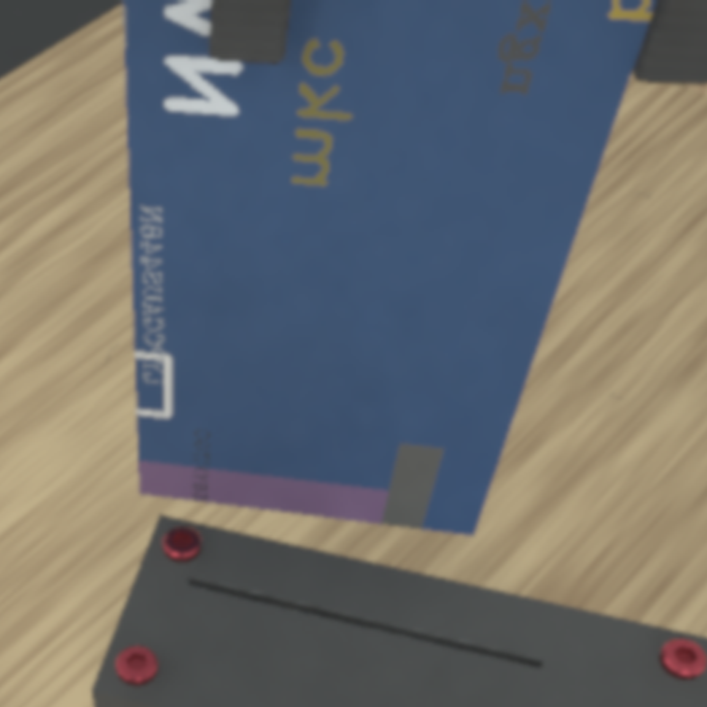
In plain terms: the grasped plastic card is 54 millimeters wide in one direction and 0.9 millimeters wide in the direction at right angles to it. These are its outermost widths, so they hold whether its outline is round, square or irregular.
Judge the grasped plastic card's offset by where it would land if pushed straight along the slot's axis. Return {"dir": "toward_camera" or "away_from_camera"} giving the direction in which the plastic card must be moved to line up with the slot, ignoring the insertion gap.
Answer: {"dir": "toward_camera"}
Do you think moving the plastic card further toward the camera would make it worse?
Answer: No
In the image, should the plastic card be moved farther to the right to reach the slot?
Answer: Yes
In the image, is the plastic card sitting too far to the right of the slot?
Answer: No
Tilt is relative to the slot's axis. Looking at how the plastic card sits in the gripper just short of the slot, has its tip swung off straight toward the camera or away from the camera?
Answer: Its tip has swung 4° toward the camera.
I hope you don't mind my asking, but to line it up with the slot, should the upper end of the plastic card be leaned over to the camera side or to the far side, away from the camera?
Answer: Camera side
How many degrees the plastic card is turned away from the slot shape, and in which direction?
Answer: 7° counterclockwise
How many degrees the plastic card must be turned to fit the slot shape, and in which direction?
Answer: 7° clockwise
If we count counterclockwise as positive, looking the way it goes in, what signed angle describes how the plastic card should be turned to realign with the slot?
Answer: -7°
